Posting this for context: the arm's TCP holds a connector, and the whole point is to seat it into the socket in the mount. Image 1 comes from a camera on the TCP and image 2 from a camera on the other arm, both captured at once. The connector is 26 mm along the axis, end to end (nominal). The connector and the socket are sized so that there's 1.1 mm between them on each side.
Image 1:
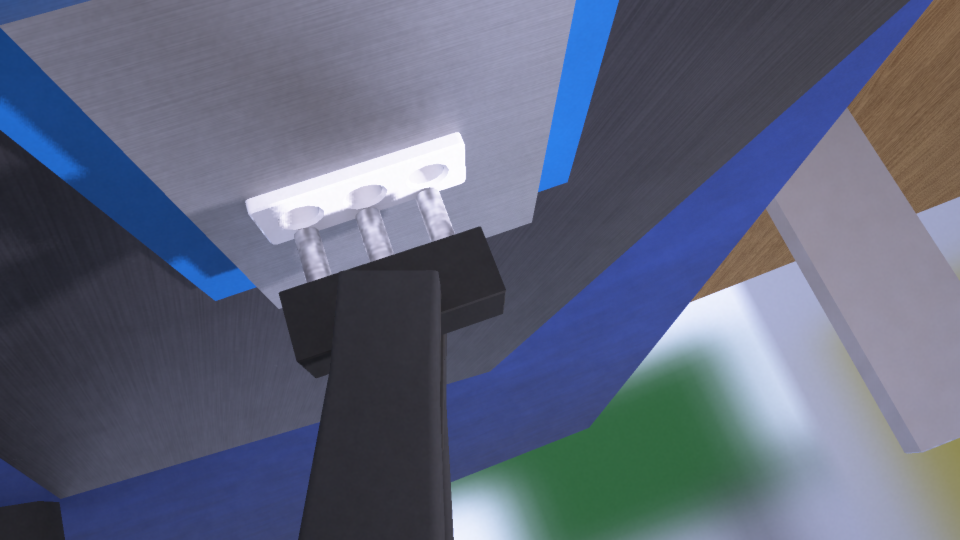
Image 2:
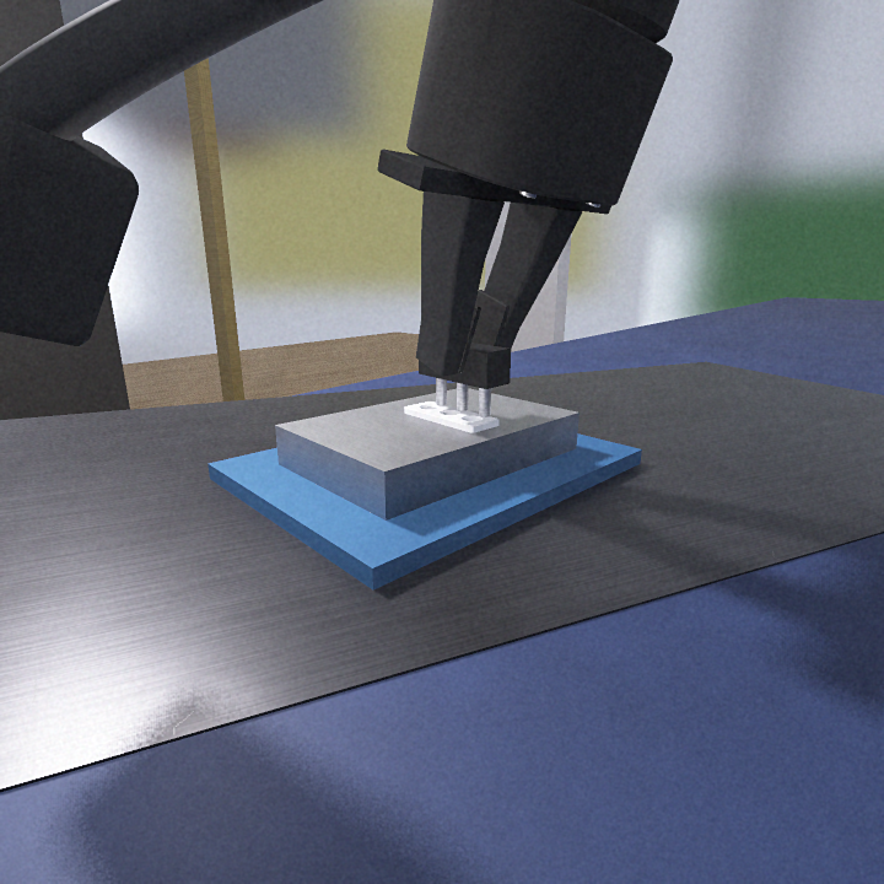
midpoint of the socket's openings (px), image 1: (365, 197)
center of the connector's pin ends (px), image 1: (367, 214)
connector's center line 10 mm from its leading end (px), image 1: (382, 260)
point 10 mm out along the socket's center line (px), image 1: (381, 244)
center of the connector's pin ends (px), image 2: (462, 409)
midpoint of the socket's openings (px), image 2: (449, 412)
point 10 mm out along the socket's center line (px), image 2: (450, 387)
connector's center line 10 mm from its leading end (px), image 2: (462, 384)
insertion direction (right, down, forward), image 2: [-0.01, 0.95, 0.30]
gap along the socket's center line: 0.4 mm
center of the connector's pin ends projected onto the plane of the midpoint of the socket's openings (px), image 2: (462, 410)
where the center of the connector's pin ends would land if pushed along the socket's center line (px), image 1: (366, 212)

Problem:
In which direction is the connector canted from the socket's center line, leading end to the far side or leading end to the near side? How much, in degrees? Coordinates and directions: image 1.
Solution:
far side, 1.4°

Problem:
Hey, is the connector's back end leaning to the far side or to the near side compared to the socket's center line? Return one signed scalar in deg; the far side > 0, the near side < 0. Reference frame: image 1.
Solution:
-1.4

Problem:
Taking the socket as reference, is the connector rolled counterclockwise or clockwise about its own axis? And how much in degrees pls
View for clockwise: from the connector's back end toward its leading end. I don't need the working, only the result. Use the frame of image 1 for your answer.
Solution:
0.0°

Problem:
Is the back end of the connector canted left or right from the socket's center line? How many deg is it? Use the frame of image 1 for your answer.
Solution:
left, 0.7°

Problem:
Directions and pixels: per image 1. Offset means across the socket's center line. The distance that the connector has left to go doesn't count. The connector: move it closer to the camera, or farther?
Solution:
Closer

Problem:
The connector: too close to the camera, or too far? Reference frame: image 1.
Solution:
Too far
